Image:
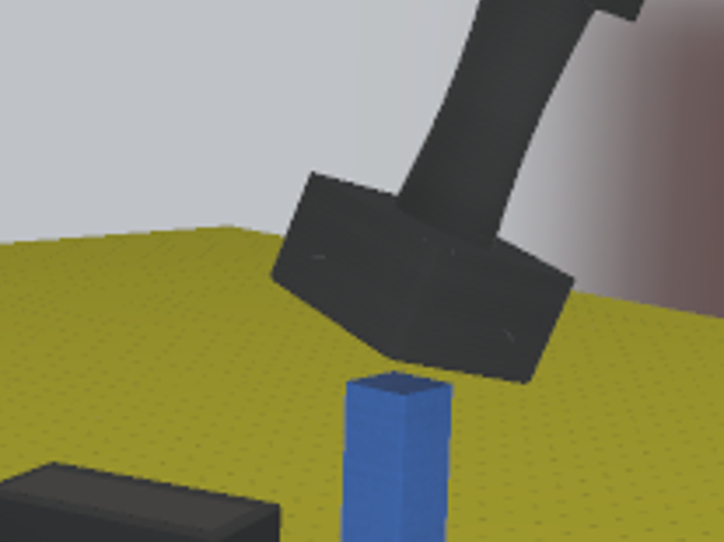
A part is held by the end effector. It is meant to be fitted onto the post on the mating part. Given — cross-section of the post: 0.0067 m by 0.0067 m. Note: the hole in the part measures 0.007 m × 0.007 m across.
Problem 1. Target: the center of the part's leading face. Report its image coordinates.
(397, 331)

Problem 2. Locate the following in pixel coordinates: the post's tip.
(399, 382)

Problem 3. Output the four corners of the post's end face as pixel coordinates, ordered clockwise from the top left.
(343, 381), (394, 370), (454, 384), (403, 395)

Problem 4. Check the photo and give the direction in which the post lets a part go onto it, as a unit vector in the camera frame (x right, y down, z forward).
[-0.02, 0.98, 0.17]

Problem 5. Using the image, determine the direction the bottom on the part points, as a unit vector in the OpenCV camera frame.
[-0.36, 0.91, 0.22]

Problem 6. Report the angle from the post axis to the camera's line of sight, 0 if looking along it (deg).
77

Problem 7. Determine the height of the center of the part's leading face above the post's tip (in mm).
4.1

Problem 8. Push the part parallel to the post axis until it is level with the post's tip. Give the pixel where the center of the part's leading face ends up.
(396, 378)

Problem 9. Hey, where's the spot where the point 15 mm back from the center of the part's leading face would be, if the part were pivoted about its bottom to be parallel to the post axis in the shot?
(404, 156)

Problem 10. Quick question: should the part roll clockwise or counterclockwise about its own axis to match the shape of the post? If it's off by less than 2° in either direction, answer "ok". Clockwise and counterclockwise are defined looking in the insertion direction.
counterclockwise

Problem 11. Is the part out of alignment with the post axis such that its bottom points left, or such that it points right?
left
